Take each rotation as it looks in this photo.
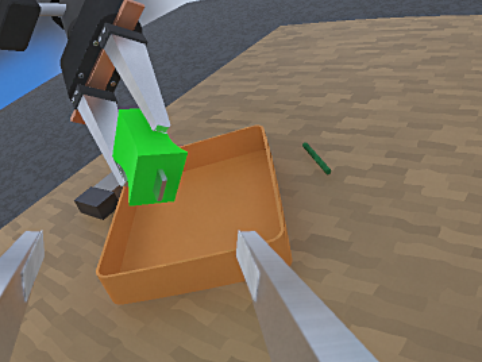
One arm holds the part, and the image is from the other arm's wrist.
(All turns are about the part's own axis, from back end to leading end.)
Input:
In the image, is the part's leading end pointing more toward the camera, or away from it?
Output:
Toward
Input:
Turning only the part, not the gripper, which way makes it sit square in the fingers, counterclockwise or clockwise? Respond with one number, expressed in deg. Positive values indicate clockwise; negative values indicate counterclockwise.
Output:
17
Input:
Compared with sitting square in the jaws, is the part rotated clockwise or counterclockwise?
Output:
Counterclockwise
